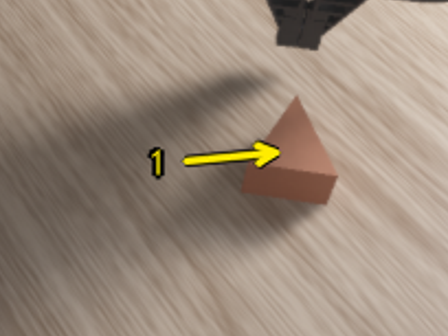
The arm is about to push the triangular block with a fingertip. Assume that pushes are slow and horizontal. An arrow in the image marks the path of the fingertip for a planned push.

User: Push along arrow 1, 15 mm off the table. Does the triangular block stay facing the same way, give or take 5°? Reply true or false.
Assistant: false
